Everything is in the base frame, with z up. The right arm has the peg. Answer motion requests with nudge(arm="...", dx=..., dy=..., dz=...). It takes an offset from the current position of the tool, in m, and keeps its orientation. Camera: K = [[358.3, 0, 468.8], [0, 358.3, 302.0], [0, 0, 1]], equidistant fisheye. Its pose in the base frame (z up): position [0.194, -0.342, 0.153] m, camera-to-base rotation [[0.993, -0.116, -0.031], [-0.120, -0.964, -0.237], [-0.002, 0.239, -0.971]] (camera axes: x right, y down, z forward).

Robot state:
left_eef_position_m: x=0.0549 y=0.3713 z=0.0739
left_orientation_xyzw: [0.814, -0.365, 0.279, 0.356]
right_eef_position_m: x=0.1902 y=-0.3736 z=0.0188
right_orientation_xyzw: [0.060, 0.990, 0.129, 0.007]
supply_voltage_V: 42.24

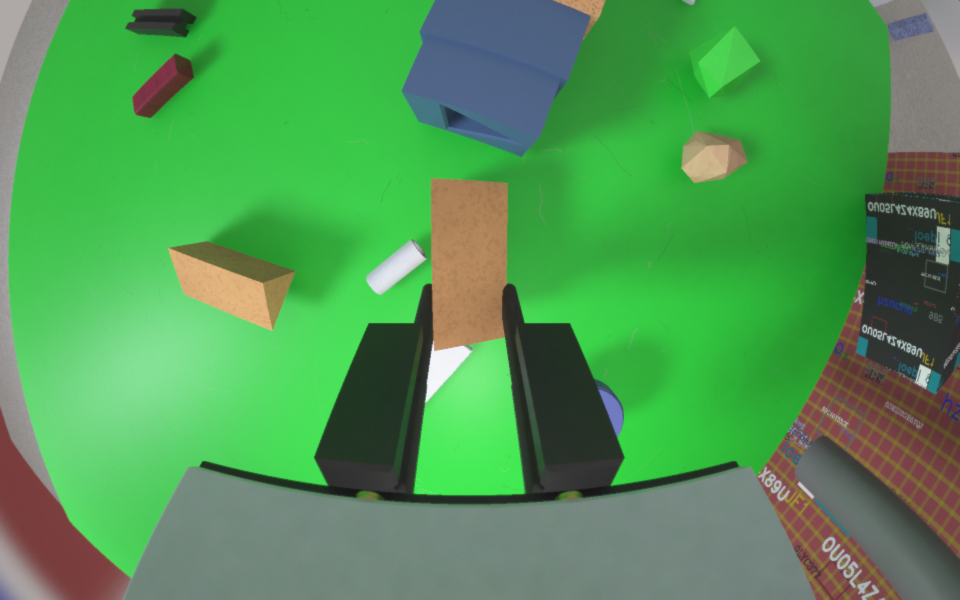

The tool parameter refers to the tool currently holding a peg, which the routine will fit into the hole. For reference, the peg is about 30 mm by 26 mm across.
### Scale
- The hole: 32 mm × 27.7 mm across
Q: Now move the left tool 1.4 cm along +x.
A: nudge(arm="left", dx=0.0140, dy=0.0000, dz=0.0000)
